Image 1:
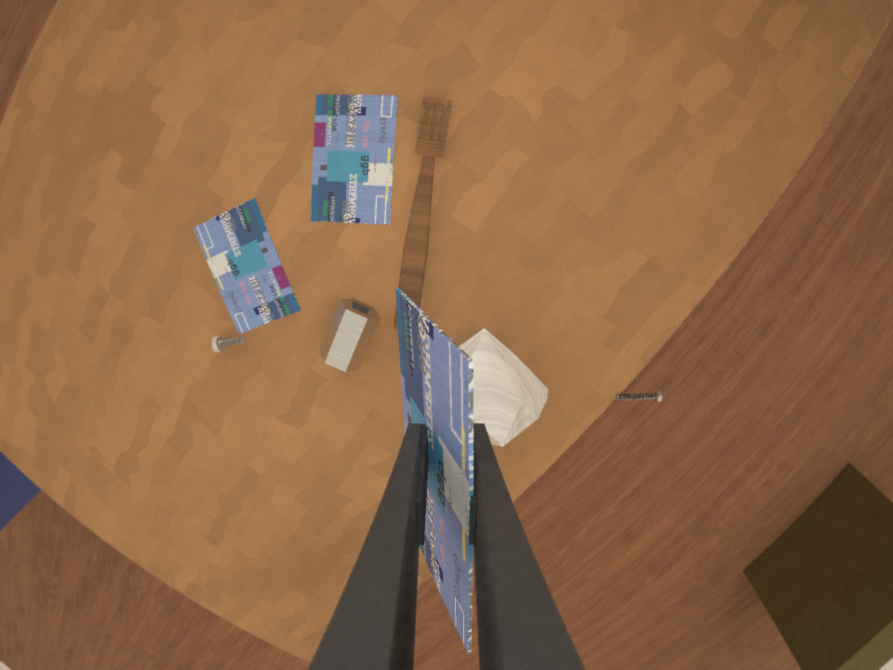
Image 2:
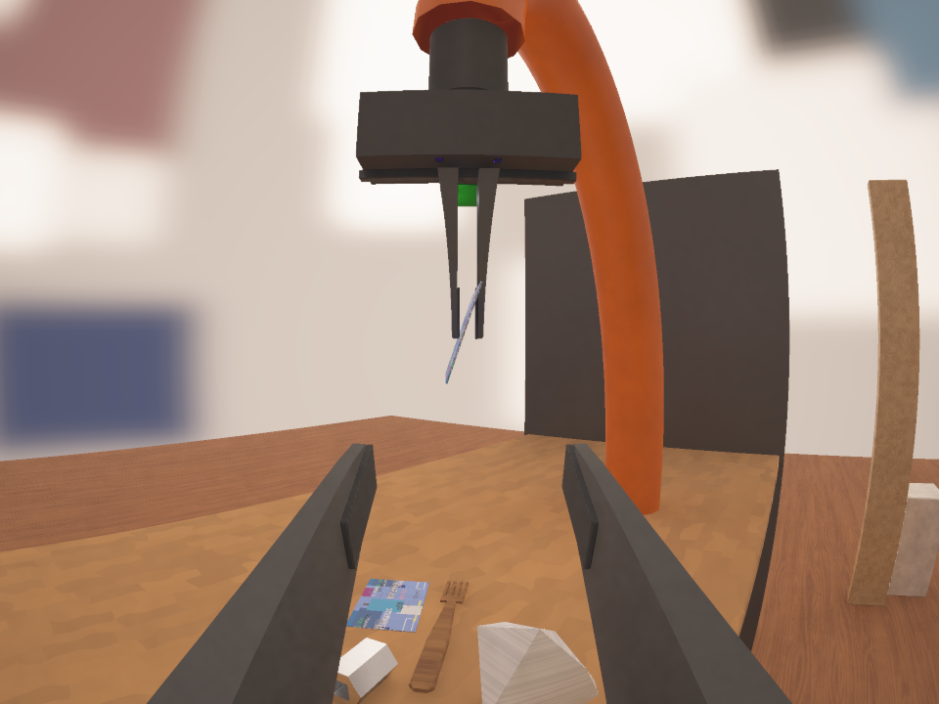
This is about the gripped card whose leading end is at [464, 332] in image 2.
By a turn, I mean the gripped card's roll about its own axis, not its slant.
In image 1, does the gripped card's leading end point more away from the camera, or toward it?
away
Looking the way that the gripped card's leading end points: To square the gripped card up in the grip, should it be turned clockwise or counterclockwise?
clockwise
